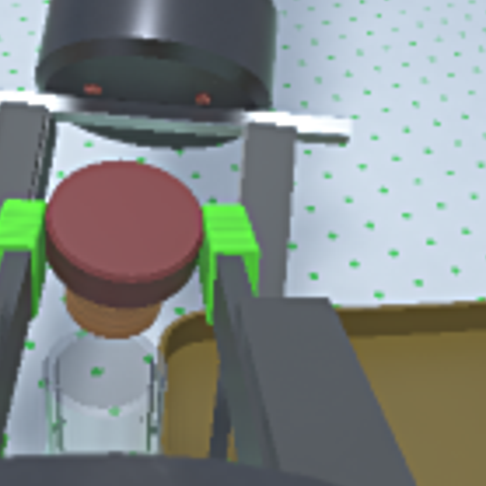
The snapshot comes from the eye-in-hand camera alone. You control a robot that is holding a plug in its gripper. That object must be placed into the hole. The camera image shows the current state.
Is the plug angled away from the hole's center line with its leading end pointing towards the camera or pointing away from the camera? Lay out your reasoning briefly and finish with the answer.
If it were straight, the plug would be seen about 45° from end-on
It's seen about 35° from end-on
Its tail end leans 45 - 35 = 10° towards the camera, so its leading end points away from the camera
=> Away
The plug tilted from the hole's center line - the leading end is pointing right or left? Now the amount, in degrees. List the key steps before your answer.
Leading end at [113, 299]
30 mm back along its center line: [126, 216]
If it were straight, that would be at [114, 198]
The difference has a component of 11.7 px right
At about 4.8 px/mm, that's 11.7 / 4.8 = 2.4 mm
Its tail end leans asin(2.4 / 30) = 5° that way, so its leading end points left
=> Left, 5 deg
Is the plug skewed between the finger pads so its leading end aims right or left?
Left
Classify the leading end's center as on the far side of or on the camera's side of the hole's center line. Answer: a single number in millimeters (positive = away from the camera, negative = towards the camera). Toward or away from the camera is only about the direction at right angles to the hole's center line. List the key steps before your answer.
Leading end at [113, 299], hole at [104, 369]
Gap along the axis ≈ 18.1 mm
Pushed straight in, it lands at [112, 351]
Its miss has a component of 18.5 px away from the camera
Scale that way ≈ 3.06 px/mm
Offset = 18.5 / 3.06 = 6.0 mm
=> 6.0
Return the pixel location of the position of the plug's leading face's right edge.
[161, 301]
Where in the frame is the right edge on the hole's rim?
[155, 369]
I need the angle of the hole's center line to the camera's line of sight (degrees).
41 deg
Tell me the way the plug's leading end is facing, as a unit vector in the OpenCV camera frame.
[-0.09, 0.76, 0.64]
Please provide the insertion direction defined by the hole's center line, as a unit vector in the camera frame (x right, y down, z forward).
[-0.01, 0.87, 0.50]
